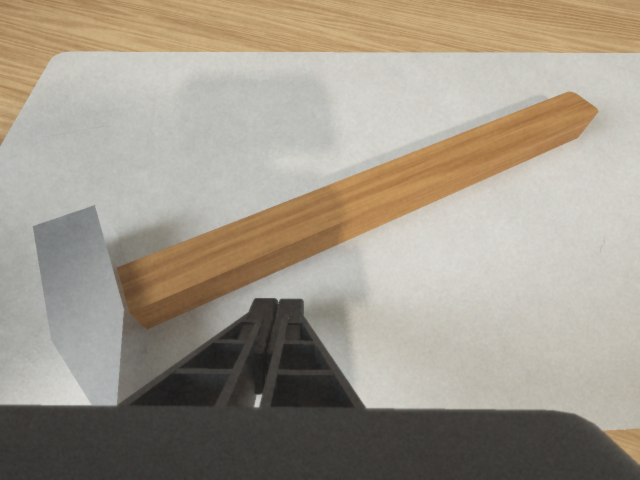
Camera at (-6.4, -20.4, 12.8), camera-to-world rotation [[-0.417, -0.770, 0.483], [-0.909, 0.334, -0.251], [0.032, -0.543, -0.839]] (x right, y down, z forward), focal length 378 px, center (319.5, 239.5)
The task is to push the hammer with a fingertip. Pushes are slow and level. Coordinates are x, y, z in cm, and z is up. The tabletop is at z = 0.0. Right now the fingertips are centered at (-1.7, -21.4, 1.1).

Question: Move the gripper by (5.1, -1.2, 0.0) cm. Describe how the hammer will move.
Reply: It slides, and turns counterclockwise by about 30° (seen from above).
